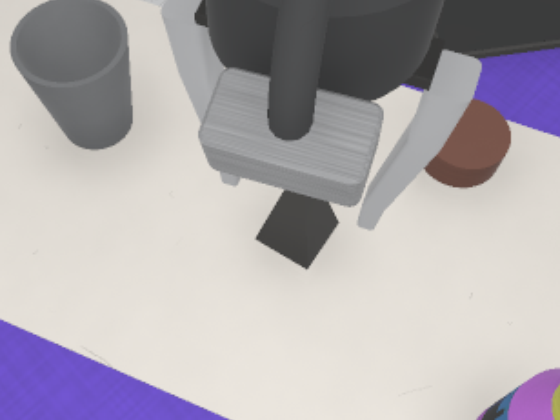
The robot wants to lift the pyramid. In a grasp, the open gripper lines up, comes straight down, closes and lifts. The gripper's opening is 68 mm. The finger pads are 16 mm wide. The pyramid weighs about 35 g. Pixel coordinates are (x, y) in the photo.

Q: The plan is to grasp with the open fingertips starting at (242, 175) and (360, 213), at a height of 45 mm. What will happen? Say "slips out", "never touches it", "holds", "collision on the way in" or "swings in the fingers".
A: holds
